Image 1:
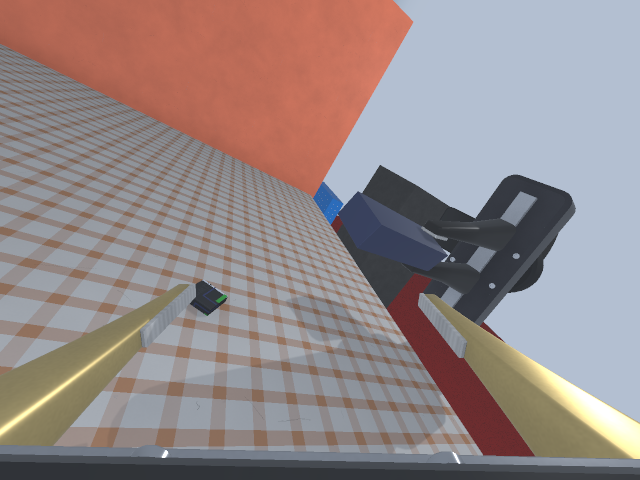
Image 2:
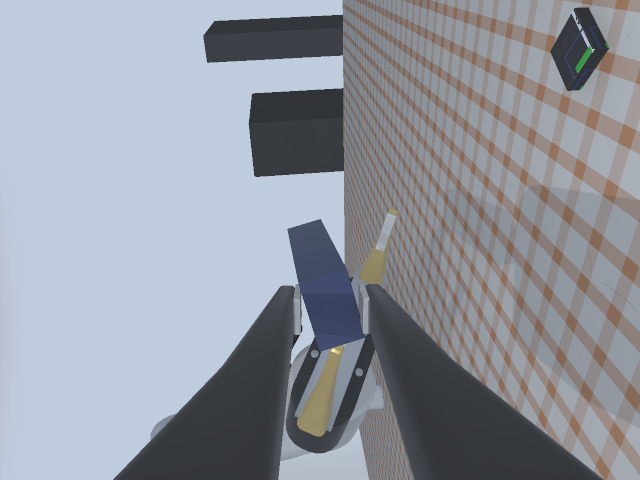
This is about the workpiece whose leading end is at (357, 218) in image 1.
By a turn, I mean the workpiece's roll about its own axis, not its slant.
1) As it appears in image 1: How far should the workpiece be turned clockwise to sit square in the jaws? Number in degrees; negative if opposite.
-15

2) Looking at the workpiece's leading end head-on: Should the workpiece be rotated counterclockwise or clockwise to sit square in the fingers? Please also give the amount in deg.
15 degrees counterclockwise

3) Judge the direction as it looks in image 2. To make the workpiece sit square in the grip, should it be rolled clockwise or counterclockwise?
clockwise

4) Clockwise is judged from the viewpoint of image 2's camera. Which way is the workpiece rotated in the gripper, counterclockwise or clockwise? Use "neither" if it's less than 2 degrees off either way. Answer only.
counterclockwise

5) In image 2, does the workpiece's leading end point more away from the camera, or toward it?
away
